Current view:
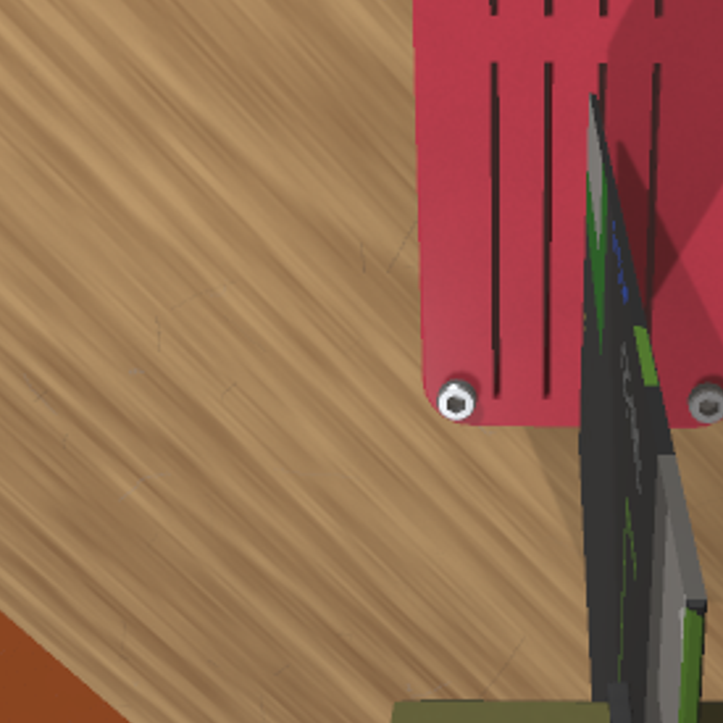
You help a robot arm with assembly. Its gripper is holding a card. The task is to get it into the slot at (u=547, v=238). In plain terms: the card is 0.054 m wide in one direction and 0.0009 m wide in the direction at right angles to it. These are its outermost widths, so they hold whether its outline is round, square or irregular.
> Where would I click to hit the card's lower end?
(586, 276)
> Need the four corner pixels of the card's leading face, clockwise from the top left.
(588, 102), (595, 102), (584, 437), (578, 437)
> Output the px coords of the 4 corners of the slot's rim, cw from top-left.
(544, 69), (552, 69), (550, 393), (542, 393)
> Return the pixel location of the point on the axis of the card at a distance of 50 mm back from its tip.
(611, 534)
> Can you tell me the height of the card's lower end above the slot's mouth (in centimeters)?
0.62 cm
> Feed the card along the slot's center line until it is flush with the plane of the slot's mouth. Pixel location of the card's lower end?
(586, 256)
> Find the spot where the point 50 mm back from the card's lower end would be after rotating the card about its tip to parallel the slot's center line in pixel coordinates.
(598, 551)
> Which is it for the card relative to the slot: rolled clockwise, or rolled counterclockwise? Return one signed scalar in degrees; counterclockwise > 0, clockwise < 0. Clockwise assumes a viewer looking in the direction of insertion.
-0.8
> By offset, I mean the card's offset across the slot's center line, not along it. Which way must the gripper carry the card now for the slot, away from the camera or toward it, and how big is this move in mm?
Toward the camera, 2.8 mm.
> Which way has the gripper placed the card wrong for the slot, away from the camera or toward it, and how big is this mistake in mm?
Away from the camera, 2.8 mm.
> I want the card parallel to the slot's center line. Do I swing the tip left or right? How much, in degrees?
Right, 1.3 deg
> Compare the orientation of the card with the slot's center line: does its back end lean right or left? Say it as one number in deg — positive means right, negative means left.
1.3
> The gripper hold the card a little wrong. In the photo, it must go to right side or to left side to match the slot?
Left side
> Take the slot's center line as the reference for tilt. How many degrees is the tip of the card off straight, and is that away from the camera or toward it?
2.0°, away from the camera
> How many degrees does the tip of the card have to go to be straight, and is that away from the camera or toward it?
2.0°, toward the camera
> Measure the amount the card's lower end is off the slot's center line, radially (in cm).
0.64 cm
